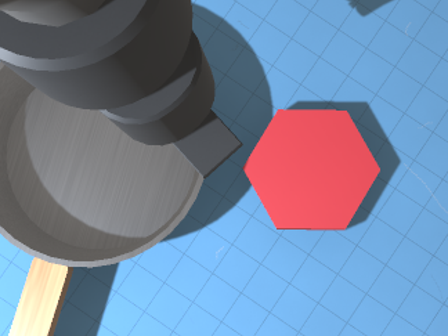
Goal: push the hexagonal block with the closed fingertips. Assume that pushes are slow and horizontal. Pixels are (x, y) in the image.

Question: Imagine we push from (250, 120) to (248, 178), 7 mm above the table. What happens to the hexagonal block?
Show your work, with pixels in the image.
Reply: In the image, it goes mostly down.
The center of mass is at (311, 170).
The push's line passes left of the center of mass.
Pushing down, left of the center of mass, turns it counterclockwise.
Answer: It slides, and turns counterclockwise by about 20° (seen from above).
